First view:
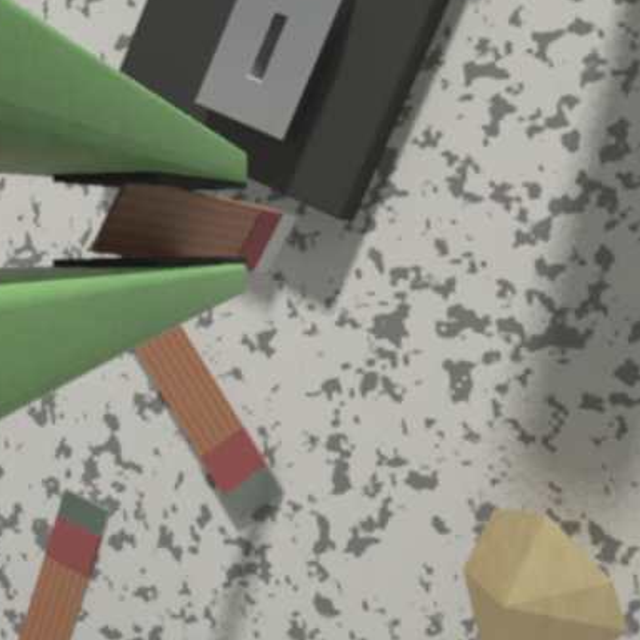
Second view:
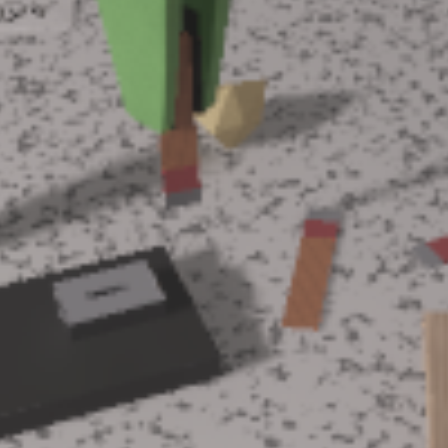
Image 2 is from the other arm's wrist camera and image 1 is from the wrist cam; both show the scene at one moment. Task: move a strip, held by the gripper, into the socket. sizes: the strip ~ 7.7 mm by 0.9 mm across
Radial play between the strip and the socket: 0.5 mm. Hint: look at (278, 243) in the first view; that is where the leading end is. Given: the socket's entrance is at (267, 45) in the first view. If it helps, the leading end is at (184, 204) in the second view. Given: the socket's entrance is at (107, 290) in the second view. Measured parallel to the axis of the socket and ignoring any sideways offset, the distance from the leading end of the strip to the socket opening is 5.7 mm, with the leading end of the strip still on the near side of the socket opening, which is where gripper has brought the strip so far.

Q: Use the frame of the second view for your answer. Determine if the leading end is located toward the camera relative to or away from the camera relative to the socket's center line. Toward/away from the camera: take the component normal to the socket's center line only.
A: Away
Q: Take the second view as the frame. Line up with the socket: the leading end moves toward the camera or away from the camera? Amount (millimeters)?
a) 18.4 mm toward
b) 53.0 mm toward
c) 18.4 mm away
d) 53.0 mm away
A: a
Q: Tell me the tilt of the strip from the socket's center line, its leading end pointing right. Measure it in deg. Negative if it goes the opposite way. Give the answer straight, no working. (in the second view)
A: +1
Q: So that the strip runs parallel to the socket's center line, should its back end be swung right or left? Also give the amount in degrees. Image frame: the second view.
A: Right, 1 deg
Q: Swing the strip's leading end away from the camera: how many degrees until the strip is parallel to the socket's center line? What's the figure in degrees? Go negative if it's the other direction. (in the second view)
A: -3
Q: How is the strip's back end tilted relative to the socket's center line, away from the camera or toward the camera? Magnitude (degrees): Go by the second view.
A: Toward, 3 deg
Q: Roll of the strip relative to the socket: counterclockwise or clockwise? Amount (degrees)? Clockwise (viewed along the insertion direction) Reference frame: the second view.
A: Clockwise, 4 deg
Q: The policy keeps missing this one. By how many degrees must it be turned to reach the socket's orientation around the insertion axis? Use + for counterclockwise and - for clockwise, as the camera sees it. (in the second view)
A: 4°
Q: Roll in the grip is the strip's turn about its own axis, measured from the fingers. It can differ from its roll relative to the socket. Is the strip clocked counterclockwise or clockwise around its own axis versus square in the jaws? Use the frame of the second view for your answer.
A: Clockwise
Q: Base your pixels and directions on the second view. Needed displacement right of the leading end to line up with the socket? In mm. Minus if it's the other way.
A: -17.6
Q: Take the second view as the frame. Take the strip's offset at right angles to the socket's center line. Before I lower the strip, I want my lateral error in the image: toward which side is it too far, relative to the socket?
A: The right.
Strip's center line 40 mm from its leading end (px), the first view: (110, 214)
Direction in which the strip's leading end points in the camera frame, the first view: [0.47, 0.07, 0.88]
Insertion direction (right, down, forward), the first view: [0.44, 0.03, 0.90]
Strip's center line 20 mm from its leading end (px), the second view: (176, 126)
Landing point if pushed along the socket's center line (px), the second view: (185, 226)
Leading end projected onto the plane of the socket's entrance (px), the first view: (294, 244)
